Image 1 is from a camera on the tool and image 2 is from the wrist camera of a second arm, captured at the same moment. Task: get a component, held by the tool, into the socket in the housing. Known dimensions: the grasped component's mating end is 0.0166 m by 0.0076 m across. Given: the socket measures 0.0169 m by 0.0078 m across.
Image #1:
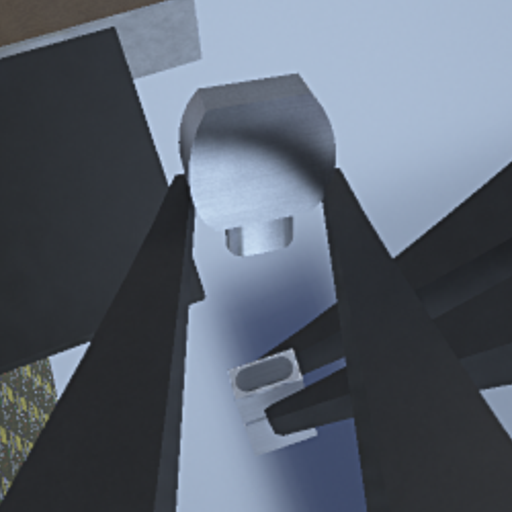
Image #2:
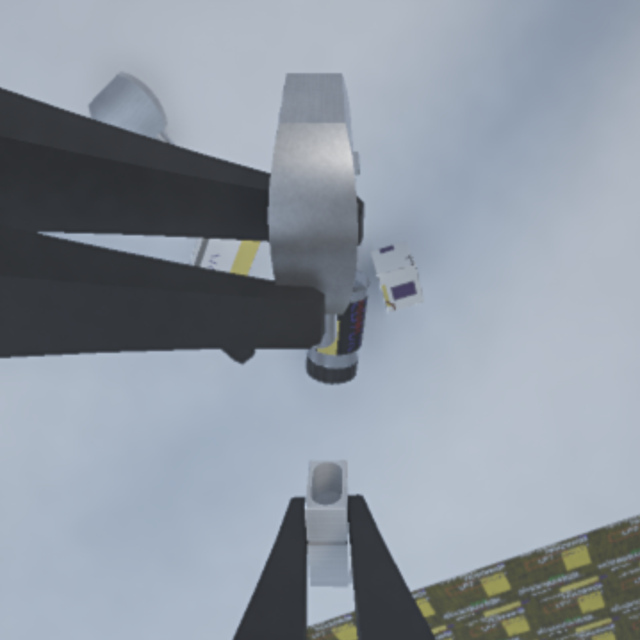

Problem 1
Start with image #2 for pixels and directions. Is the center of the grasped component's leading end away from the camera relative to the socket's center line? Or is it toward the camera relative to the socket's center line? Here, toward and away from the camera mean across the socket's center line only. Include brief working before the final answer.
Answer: Image #2: leading end at [317, 324], socket at [327, 482]
Image #1: leading end at [260, 242], socket at [264, 373]
Let g be the gap along the axis, d the offset away from image #2's camera, and s the offset to the right in image #2
s ≈ -0.4 mm
In image #2 it looks 31.8 mm out along the axis: 0.76 g + 0.65 d = 31.8
In image #1 it looks 8.6 mm across the axis (right is positive): -1.0 d - 0.04 s = 8.6
Solving: g = 49.2 mm, d = -8.6 mm
Answer: toward
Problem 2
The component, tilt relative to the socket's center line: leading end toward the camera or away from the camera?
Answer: away
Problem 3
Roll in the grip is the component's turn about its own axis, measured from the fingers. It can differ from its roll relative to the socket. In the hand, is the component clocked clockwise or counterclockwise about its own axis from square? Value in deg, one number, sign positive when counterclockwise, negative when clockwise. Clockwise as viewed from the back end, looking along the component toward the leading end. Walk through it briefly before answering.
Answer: Across its leading end, its midline runs from [299, 324] to [335, 324]
Square in the fingers, that would run from [300, 321] to [335, 326]
So it's rolled about 14° counterclockwise
Answer: 14
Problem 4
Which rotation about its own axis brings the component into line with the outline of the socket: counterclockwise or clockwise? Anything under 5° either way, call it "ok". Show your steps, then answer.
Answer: Across its leading end, its midline runs from [299, 324] to [335, 324]
Matched to the socket, that would run from [299, 323] to [335, 324]
So it's rolled about 2° counterclockwise
Answer: ok
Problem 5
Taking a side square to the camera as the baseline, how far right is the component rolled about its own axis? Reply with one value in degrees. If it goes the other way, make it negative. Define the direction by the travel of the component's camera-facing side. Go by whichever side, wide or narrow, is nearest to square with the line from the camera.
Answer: -1
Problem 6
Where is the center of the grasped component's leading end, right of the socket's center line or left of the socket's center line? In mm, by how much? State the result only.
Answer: left, 0.4 mm
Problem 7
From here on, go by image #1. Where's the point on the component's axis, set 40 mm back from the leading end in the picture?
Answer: [254, 100]
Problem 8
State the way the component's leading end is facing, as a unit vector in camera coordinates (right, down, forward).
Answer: [0.03, 0.86, 0.51]
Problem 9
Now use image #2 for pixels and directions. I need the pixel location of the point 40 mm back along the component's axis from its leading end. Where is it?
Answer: [313, 112]
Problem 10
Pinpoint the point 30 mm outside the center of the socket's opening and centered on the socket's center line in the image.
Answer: [322, 384]
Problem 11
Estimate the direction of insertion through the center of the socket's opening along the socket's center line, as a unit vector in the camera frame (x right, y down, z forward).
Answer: [0.02, 0.81, 0.58]
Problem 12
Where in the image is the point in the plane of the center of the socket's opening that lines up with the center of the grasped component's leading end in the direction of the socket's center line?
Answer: [326, 505]
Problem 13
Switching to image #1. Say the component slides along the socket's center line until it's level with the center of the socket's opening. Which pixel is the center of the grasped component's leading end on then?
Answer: [293, 363]
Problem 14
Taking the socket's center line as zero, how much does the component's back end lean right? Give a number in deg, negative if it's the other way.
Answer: 10
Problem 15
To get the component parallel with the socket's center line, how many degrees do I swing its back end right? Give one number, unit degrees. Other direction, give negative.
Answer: -10
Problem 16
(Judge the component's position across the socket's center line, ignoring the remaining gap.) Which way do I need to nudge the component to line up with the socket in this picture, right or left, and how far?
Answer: Left, 8.6 mm
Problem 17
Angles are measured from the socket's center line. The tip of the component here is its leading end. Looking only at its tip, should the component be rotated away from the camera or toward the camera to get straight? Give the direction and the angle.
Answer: Away from the camera, 2°
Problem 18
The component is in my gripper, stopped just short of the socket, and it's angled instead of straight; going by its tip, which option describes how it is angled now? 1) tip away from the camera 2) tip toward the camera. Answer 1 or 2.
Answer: 2
